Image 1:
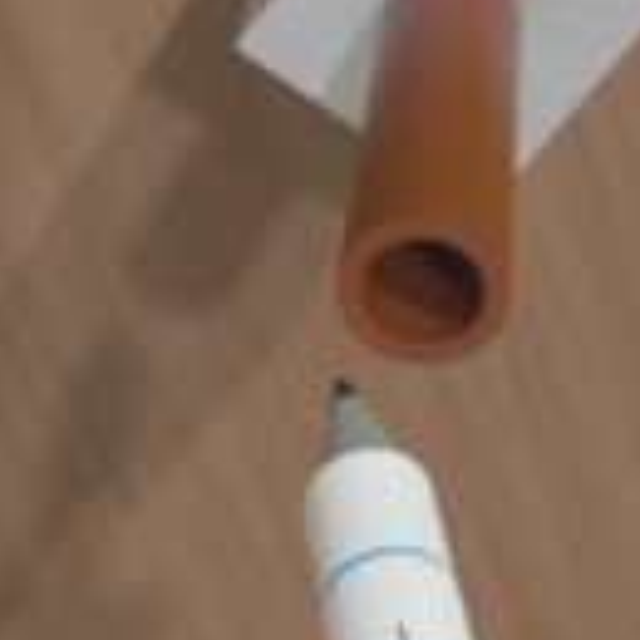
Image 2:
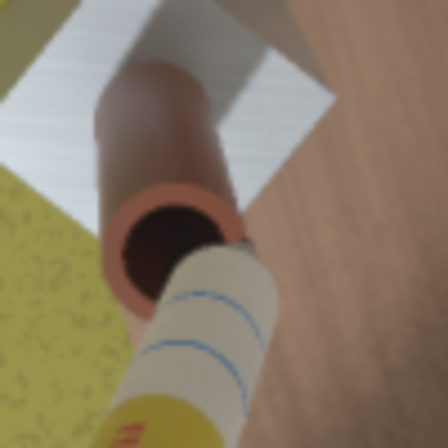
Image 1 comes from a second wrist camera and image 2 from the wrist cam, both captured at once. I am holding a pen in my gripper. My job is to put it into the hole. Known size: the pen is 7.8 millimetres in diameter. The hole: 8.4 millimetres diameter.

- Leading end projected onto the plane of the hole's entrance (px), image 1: (349, 331)
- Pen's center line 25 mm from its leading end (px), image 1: (395, 626)
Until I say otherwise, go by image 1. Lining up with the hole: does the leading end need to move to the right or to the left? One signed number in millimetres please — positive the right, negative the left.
5
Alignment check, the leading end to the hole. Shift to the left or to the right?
Right
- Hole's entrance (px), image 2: (175, 255)
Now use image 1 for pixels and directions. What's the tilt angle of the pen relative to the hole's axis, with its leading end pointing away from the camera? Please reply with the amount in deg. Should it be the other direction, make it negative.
2
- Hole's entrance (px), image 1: (423, 292)
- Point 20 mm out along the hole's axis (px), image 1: (404, 469)
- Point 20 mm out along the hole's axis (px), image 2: (189, 347)
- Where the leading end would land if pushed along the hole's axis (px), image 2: (239, 217)
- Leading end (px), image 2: (246, 242)
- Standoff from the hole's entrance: 6 mm
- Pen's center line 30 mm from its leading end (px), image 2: (186, 392)
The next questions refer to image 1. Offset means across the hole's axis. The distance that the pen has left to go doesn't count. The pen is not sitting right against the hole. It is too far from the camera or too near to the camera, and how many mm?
Too far from the camera, by 4 mm.
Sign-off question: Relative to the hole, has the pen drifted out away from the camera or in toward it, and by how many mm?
Out away from the camera, 4 mm
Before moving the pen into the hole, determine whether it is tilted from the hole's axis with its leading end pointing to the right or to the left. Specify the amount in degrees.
Left, 12°
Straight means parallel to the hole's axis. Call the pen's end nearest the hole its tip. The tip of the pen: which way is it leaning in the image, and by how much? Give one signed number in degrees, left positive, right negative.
12°
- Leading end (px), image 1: (341, 383)
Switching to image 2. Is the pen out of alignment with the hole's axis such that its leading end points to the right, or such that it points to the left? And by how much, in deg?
Right, 12°
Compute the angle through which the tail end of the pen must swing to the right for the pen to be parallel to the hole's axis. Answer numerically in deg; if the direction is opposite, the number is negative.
12
